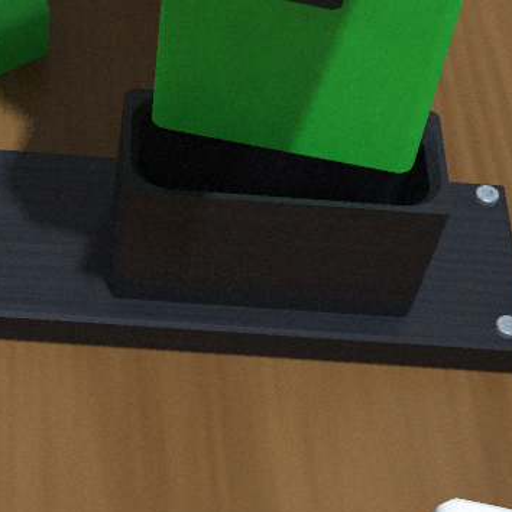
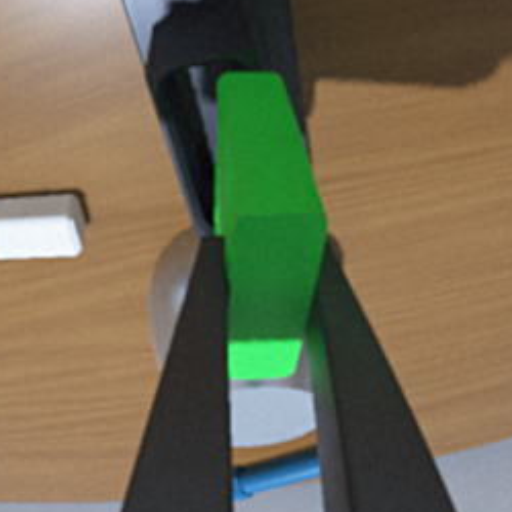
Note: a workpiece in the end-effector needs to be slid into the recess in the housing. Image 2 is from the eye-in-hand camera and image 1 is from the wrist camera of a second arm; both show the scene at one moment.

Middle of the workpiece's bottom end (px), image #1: (285, 122)
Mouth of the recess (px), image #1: (285, 149)
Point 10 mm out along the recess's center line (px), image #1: (294, 113)
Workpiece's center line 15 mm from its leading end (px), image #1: (296, 64)
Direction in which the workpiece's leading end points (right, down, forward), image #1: [-0.03, 0.52, 0.86]
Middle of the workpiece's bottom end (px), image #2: (246, 157)
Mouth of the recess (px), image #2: (223, 158)
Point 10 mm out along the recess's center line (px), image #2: (225, 179)
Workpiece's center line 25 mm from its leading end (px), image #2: (254, 212)
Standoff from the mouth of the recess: 1.4 mm
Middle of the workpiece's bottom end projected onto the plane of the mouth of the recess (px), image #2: (245, 154)
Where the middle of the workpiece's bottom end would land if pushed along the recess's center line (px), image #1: (284, 127)
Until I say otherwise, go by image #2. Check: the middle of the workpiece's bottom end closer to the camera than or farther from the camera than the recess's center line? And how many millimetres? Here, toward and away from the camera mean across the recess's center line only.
0.5 mm closer
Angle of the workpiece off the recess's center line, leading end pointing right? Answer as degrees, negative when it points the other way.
-1
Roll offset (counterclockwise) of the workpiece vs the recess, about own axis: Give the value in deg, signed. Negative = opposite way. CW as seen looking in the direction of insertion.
-12
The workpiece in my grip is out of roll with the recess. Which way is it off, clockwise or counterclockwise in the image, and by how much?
Clockwise, by 12°.
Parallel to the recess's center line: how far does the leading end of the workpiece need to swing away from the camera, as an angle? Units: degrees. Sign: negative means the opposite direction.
-2
